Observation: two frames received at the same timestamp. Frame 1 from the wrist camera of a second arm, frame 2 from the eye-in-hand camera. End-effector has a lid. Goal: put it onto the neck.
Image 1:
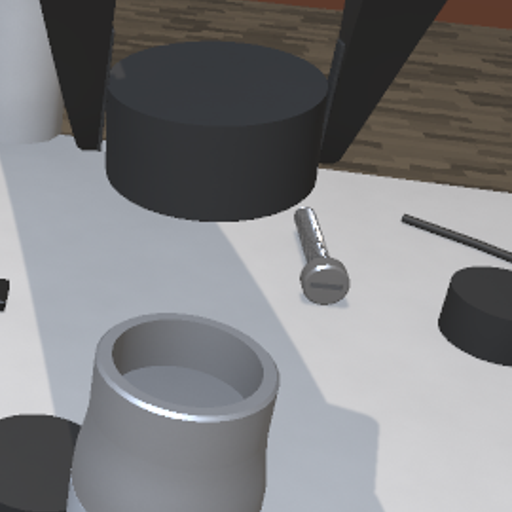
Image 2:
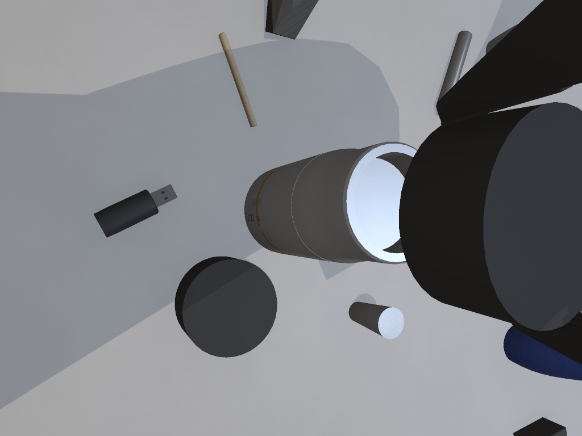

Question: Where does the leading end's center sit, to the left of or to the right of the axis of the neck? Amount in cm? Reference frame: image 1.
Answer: Left, 0.25 cm
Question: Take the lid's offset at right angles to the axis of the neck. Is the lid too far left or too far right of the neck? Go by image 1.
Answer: left
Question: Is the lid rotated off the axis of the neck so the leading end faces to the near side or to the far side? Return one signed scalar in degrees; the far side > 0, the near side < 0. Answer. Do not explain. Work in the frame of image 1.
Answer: 4
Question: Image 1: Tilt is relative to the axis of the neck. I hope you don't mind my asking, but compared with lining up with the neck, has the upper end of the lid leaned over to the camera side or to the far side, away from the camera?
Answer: Camera side
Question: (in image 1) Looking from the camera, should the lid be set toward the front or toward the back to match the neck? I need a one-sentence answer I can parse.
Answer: It should be set toward the front.
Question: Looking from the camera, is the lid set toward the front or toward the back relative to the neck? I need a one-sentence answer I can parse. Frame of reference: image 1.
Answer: It is set toward the back.
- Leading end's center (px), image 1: (209, 170)
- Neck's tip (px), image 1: (187, 360)
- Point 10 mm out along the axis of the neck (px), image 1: (192, 328)
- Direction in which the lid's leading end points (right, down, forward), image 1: [0.04, 0.85, 0.53]
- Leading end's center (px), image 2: (468, 212)
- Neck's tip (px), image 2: (397, 202)
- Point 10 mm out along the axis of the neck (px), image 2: (414, 201)
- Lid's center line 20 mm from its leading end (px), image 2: (541, 217)
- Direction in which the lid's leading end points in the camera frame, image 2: [-0.49, -0.06, 0.87]
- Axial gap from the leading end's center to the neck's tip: 4.77 cm
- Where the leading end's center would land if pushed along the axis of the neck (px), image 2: (369, 215)
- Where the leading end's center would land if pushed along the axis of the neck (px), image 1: (182, 331)
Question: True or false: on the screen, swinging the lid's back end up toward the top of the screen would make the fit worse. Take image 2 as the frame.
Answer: False
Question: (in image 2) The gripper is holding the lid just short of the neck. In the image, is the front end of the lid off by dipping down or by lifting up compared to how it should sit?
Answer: up
